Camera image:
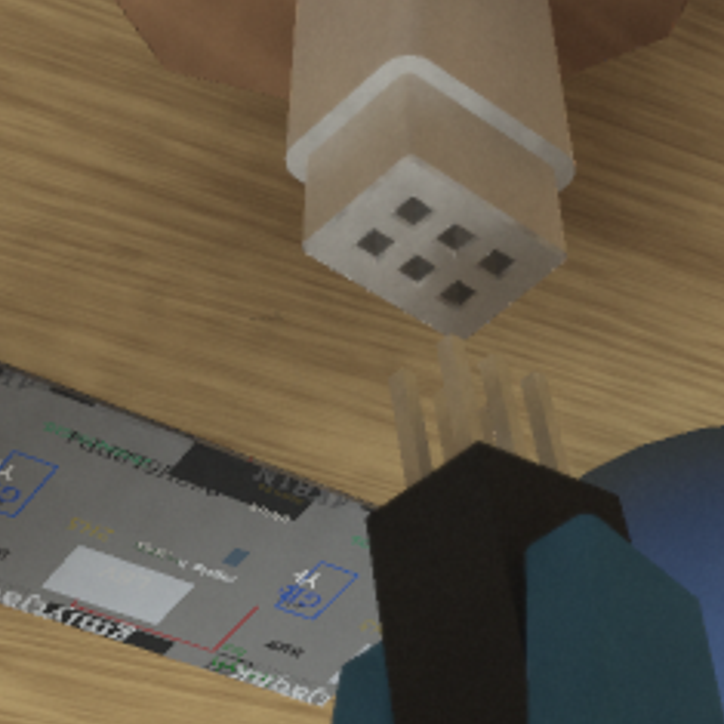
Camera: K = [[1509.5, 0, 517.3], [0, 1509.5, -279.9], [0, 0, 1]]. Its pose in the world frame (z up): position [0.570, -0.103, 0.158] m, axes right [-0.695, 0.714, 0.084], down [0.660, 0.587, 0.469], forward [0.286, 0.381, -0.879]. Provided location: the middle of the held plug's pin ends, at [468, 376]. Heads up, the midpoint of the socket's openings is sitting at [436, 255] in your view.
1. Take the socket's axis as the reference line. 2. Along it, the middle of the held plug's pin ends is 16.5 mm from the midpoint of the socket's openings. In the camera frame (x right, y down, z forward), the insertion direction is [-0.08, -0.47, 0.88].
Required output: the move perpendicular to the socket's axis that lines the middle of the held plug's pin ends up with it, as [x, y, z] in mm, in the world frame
[4.6, 1.6, 0.0]

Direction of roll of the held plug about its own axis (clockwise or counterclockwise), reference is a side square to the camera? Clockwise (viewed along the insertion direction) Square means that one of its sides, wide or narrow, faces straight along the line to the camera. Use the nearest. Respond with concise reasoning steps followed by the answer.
Across its tip, its midline runs from [438, 398] to [499, 355]
Square to the camera, that would run from [427, 387] to [509, 366]
So it's rolled about 35° counterclockwise
=> counterclockwise

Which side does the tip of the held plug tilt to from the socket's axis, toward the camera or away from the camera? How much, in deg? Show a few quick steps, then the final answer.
If it were straight, the held plug would be seen about 52° from end-on
It's seen about 60° from end-on
Its back end leans 60 - 52 = 8° away from the camera, so its tip points toward the camera
=> toward, 8 deg

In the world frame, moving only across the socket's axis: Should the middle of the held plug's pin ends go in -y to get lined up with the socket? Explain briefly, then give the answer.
Move right ≈ -2.1 mm, along [-0.71, 0.70, 0.00]
Move away from the camera ≈ 4.4 mm, along [0.70, 0.71, 0.00]
y: -2.1 × 0.7 + 4.4 × 0.71 = 1.7 mm
=> no

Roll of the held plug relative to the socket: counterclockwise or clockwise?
clockwise

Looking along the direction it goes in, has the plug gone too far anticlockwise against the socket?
No

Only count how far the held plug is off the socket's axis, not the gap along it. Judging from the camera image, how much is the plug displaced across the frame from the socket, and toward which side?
2.1 mm toward the right

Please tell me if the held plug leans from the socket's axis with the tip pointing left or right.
left

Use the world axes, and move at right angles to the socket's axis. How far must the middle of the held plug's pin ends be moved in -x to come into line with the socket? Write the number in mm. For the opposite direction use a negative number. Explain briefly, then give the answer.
Move right ≈ -2.1 mm, along [-0.71, 0.70, 0.00]
Move away from the camera ≈ 4.4 mm, along [0.70, 0.71, 0.00]
x: -2.1 × -0.71 + 4.4 × 0.7 = 4.6 mm
=> -4.6

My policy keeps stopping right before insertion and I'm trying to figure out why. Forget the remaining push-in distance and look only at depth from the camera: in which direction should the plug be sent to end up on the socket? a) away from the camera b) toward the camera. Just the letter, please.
a

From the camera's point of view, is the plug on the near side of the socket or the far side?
The near side.

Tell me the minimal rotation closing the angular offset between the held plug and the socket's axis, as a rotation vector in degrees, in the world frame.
[11, -1, 0]
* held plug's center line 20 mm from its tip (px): [524, 645]
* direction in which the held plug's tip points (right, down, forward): [-0.22, -0.58, 0.78]
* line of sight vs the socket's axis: 48 deg
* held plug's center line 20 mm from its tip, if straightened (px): [484, 629]
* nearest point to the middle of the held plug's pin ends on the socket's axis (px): [443, 415]
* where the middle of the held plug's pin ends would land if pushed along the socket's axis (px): [458, 218]
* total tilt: 11 deg
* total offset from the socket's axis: 4.9 mm
